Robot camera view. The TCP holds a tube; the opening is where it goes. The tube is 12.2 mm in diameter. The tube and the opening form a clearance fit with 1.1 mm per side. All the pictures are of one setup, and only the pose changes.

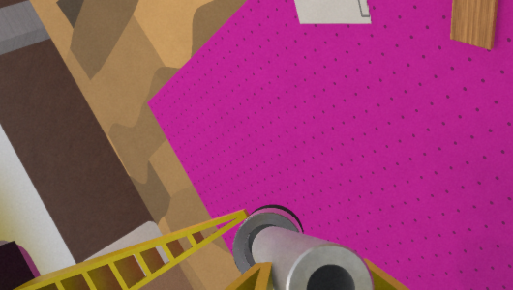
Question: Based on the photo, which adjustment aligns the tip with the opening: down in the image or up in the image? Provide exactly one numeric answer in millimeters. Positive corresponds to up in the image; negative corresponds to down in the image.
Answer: -2.5

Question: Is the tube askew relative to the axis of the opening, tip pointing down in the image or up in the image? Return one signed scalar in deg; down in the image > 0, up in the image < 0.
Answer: 6.2

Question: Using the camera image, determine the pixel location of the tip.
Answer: (273, 248)

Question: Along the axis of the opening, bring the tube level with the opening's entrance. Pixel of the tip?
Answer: (276, 240)

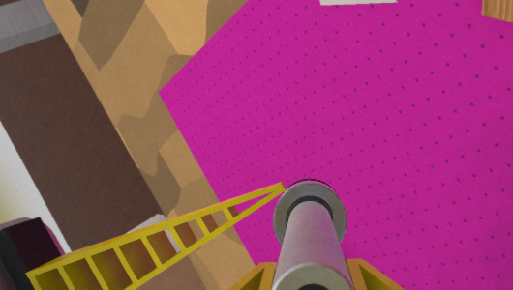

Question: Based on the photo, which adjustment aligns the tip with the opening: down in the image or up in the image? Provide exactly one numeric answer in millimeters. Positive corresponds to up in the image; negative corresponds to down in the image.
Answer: 0.0

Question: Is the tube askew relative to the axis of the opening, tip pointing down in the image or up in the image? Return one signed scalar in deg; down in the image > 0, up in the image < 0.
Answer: 0.0

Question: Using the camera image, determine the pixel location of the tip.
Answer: (310, 222)

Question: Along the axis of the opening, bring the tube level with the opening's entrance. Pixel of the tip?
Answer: (309, 221)

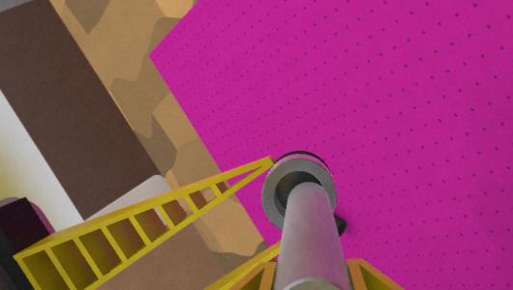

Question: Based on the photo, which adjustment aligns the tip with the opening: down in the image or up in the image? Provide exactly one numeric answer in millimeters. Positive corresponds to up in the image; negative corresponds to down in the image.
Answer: 2.0

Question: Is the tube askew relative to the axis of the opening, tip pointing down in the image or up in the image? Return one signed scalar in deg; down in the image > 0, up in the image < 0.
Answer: 0.0

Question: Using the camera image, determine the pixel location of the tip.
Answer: (308, 203)

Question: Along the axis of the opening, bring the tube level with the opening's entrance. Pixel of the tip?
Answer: (308, 203)

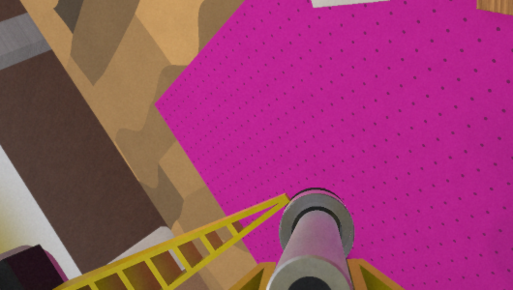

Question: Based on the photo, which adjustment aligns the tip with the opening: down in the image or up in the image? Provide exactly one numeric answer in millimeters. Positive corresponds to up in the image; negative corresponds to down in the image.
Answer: 0.0

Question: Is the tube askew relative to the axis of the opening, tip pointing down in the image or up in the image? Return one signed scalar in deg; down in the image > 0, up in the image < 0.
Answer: 2.3

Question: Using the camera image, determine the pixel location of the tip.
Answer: (316, 232)

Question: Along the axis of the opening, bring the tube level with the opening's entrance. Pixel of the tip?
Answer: (316, 232)

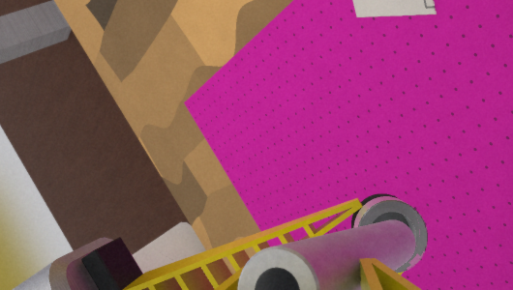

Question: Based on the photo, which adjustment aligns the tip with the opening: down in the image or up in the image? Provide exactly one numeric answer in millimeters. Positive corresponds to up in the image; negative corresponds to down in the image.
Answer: -0.8

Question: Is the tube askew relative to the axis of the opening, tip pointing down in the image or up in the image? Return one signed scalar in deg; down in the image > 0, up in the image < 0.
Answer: 4.4

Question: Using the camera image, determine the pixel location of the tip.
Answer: (393, 242)

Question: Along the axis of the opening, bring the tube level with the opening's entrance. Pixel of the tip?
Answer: (385, 233)

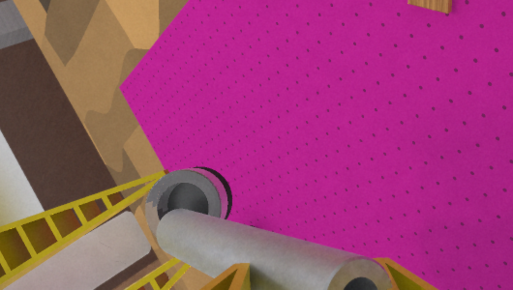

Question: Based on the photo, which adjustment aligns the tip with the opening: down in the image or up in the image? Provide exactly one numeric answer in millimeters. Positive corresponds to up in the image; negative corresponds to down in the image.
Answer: 5.4

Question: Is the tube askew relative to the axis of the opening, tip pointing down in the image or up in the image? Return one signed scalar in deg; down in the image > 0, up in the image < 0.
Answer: 1.0

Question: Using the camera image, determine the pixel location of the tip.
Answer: (178, 231)

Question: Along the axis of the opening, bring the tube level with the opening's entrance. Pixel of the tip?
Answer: (183, 228)

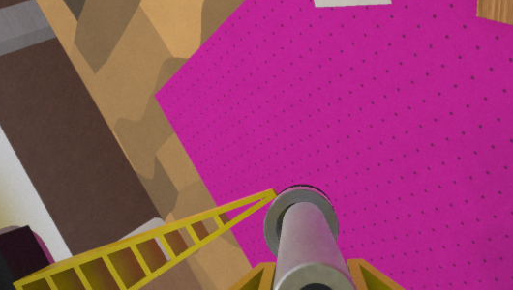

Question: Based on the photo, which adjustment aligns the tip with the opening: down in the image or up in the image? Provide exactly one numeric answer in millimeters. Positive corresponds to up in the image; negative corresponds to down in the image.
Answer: -1.4

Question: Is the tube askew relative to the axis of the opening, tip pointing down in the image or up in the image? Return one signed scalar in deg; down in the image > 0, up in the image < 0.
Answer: 0.1

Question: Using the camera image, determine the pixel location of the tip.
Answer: (303, 223)

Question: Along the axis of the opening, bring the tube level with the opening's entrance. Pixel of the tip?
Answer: (304, 223)
